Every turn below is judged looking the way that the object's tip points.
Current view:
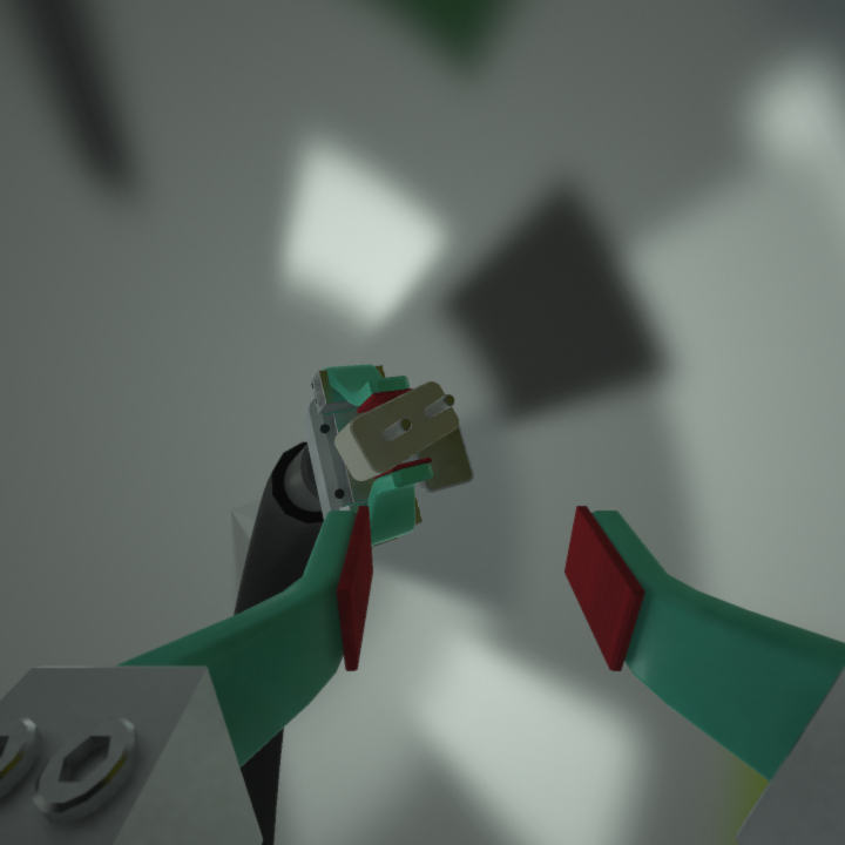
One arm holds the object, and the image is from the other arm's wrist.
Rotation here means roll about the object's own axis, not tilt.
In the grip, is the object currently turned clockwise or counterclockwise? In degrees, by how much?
17° clockwise
